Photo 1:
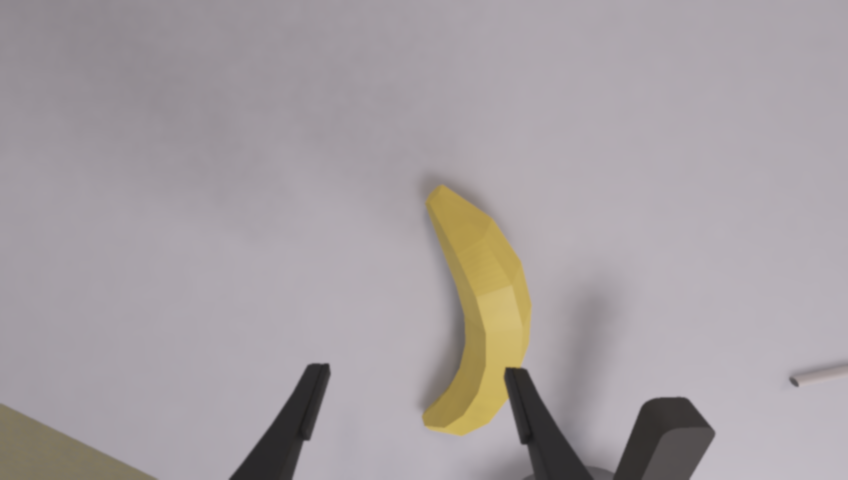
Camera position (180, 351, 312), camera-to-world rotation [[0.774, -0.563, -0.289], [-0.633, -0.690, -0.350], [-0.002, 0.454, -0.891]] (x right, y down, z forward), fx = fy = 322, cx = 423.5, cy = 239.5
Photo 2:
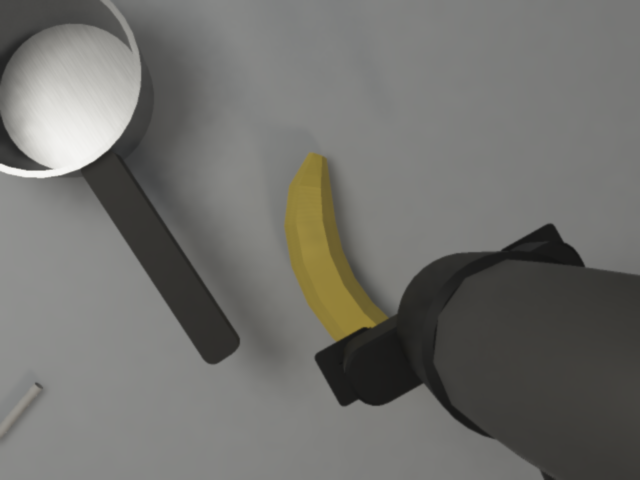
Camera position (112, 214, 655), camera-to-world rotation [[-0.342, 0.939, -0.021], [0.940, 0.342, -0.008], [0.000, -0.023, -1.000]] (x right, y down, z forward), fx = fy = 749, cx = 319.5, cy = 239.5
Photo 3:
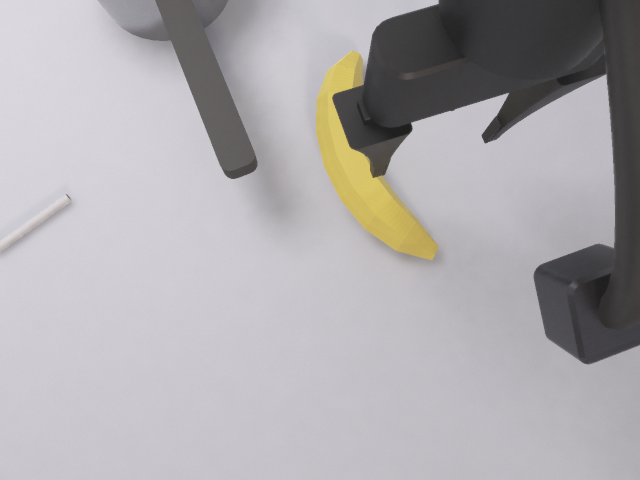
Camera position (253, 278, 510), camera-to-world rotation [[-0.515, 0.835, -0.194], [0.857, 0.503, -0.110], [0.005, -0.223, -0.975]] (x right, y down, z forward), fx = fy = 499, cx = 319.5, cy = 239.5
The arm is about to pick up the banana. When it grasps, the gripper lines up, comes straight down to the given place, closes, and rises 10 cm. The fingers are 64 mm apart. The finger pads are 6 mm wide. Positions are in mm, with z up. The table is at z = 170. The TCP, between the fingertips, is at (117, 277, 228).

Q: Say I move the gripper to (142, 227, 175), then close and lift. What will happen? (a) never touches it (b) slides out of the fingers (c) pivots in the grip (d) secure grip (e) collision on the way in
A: d

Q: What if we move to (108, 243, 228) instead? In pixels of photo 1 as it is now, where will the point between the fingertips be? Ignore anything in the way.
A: (454, 425)

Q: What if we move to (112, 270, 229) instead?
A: (420, 386)

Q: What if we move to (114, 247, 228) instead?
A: (458, 414)

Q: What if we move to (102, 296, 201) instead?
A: (364, 310)

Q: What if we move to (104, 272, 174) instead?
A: (406, 303)

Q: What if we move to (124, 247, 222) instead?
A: (477, 389)

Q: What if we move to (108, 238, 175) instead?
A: (451, 338)
